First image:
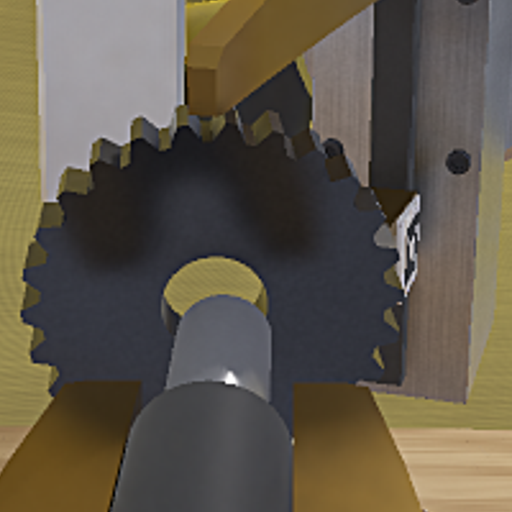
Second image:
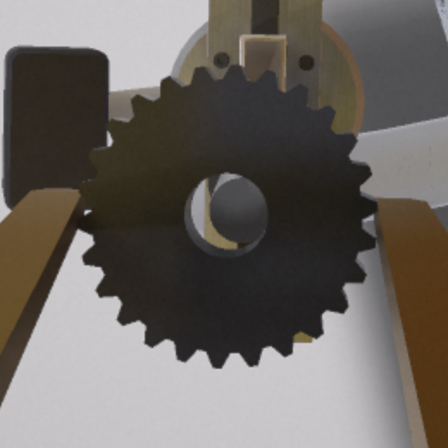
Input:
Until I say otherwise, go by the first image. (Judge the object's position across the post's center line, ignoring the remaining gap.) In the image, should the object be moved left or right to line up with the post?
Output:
Right
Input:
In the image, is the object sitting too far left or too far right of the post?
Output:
Left
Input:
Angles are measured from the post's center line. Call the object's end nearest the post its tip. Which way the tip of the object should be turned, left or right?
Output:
It should be turned to the left.
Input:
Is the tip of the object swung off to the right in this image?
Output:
Yes.
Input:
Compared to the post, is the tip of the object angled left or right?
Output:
Right.
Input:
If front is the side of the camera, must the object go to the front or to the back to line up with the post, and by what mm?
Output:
To the back, 1.4 mm.
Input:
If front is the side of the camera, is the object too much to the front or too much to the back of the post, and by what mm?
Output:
Too much to the front, 1.4 mm.
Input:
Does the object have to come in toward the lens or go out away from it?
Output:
out
